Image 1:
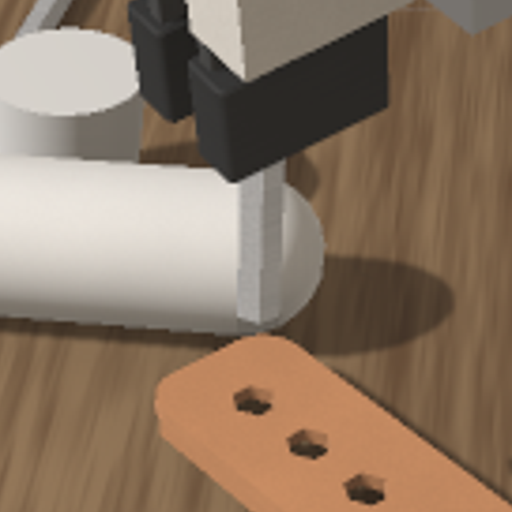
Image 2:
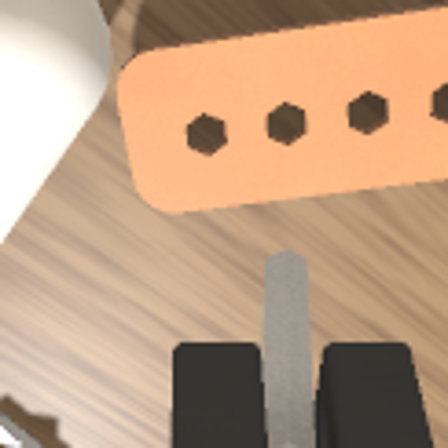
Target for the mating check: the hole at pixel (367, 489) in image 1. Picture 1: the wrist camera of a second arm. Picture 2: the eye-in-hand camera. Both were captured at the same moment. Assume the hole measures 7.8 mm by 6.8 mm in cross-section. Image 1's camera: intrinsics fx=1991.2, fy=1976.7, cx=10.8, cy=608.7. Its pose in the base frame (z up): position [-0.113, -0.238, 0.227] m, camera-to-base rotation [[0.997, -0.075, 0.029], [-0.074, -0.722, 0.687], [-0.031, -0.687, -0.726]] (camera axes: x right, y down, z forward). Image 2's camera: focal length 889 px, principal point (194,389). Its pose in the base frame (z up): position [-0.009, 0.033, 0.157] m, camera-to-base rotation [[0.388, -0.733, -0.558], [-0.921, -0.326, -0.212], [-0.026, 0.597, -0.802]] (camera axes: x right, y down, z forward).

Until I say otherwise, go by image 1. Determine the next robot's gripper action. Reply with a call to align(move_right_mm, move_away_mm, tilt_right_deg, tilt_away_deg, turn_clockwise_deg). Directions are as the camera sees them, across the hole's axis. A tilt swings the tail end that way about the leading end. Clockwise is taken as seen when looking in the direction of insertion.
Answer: align(19.4, -3.9, 2, -2, -9)
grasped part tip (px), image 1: (258,312)
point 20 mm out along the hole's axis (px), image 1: (380,393)
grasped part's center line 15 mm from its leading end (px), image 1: (260,228)
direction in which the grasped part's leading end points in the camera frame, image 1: [0.06, 0.72, 0.70]
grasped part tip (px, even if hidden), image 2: (285,268)
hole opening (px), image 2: (368,113)
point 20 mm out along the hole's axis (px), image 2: (385,159)
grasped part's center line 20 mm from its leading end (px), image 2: (285,343)
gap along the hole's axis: 30.5 mm
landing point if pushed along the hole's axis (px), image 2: (275,185)
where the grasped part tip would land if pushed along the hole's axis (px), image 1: (247,461)
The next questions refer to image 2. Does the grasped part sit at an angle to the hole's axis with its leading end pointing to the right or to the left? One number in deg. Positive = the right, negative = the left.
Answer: 3
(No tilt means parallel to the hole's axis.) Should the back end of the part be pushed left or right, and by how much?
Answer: Right, 3°
